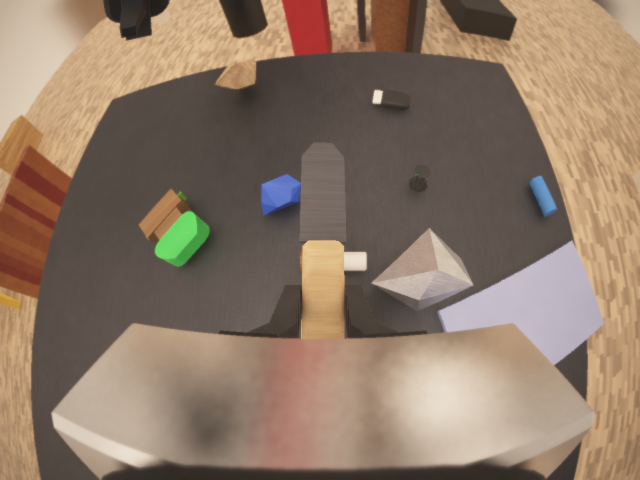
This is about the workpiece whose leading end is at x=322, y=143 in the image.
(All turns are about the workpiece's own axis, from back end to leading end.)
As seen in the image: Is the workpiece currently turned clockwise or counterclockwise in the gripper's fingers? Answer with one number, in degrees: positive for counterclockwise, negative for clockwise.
-5

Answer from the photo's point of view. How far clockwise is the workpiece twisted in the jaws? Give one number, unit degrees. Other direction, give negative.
5
